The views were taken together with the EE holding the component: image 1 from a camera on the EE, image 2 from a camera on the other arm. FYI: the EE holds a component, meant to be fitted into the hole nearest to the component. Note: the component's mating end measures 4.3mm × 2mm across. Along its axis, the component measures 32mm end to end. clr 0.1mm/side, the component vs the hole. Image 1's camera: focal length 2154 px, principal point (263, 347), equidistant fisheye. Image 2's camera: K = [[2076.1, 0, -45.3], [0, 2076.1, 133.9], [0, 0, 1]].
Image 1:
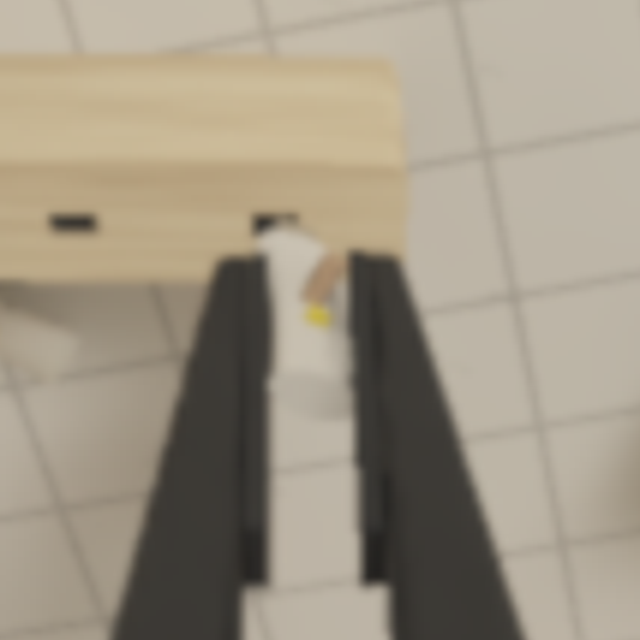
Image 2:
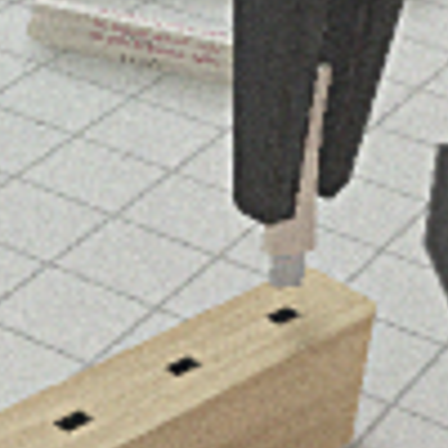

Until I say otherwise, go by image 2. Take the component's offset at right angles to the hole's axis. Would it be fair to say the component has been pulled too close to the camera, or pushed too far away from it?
pushed
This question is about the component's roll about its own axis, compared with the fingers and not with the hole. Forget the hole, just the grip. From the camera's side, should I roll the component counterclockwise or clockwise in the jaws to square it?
counterclockwise
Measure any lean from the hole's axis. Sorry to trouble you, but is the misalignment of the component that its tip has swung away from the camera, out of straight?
No
